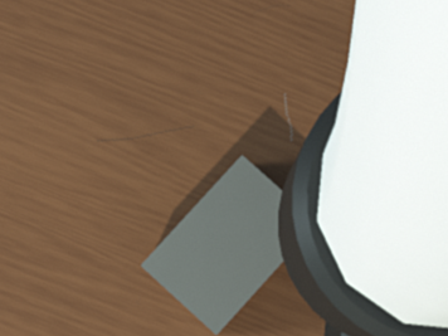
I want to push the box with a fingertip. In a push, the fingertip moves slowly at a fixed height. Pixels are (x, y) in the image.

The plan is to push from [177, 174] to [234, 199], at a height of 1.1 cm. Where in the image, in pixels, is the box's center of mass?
[228, 246]

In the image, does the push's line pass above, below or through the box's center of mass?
Above it

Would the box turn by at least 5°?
Yes
